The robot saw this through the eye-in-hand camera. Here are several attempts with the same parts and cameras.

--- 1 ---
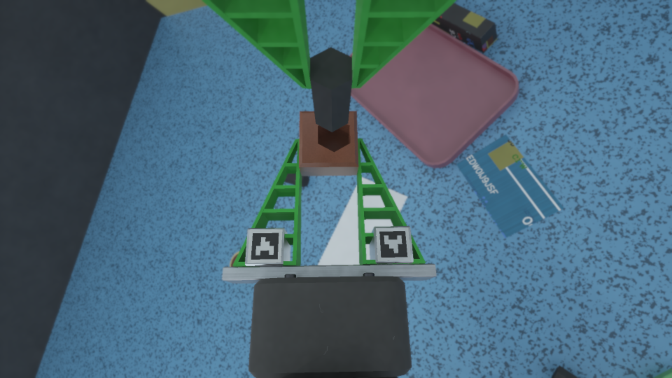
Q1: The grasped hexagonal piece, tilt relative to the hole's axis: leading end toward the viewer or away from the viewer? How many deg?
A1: 0°
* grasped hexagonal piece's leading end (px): (331, 114)
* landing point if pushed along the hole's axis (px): (332, 135)

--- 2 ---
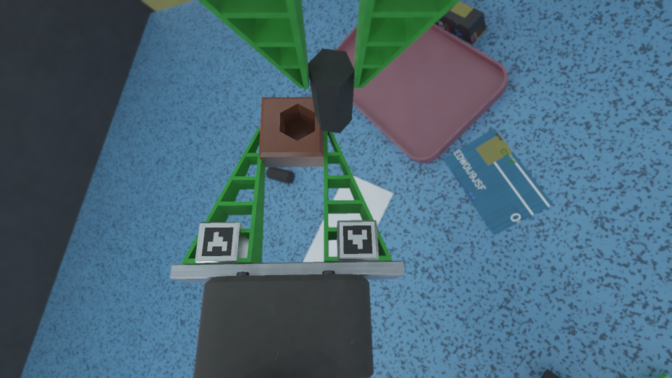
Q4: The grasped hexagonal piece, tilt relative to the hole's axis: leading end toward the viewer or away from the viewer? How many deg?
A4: toward, 3°
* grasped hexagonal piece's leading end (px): (333, 117)
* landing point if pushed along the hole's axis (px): (333, 127)

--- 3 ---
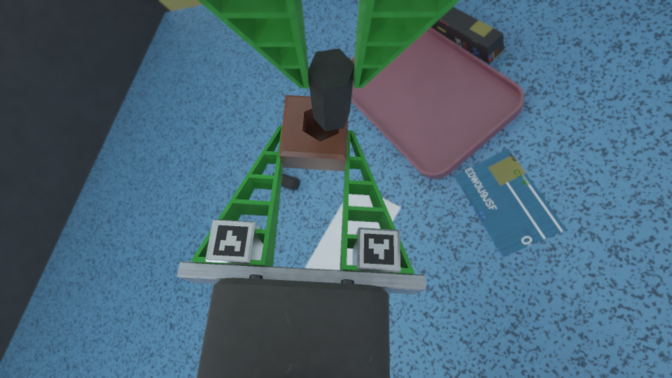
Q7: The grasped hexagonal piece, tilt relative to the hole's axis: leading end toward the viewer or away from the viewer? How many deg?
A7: away, 2°
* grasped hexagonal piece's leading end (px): (331, 114)
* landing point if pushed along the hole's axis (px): (331, 120)

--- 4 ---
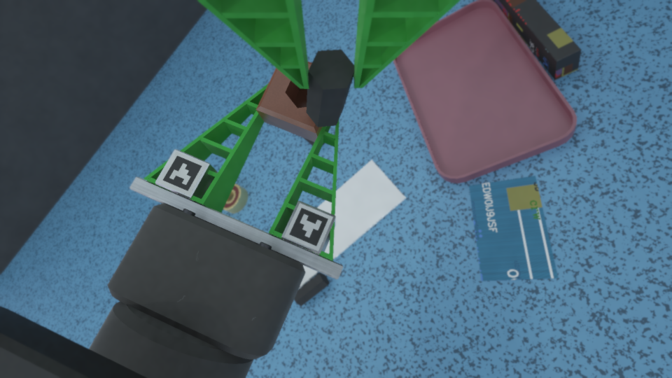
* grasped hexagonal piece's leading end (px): (324, 111)
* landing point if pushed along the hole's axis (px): (325, 112)

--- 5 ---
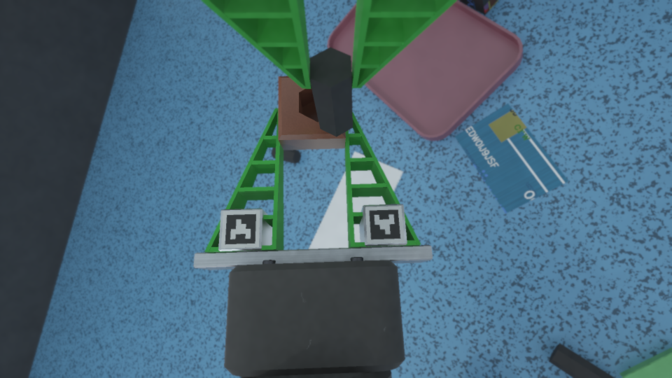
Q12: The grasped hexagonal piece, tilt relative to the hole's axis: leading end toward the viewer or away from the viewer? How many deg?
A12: toward, 9°
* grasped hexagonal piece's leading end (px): (336, 120)
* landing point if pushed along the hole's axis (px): (336, 121)

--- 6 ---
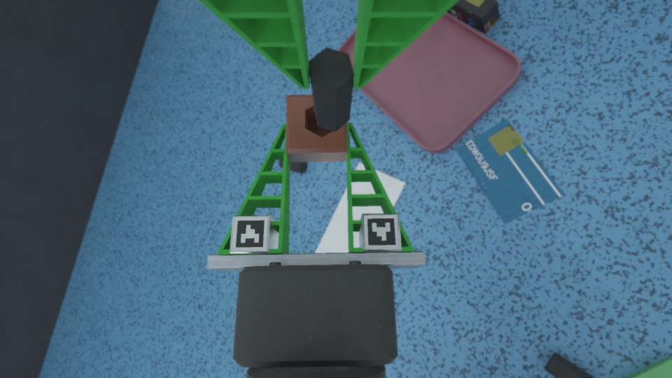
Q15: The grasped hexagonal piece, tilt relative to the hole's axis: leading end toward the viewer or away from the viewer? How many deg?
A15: toward, 2°
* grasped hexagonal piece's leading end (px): (331, 114)
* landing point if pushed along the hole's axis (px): (332, 128)

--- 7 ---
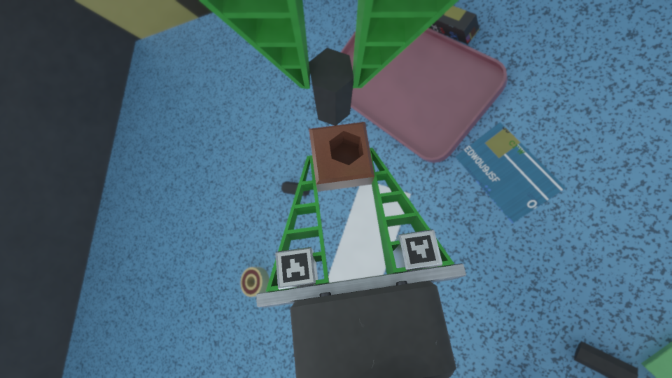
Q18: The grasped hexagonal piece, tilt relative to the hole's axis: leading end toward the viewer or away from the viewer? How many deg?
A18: away, 6°
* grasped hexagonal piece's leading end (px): (332, 108)
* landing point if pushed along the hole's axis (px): (332, 132)

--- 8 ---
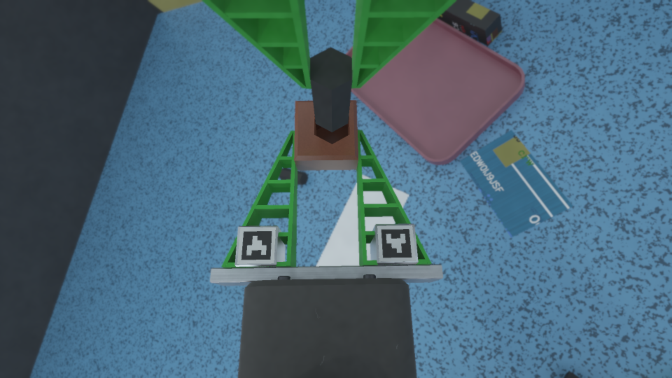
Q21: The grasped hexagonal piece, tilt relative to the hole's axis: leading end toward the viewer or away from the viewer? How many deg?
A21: 0°
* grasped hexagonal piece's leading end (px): (331, 114)
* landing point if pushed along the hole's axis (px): (331, 125)
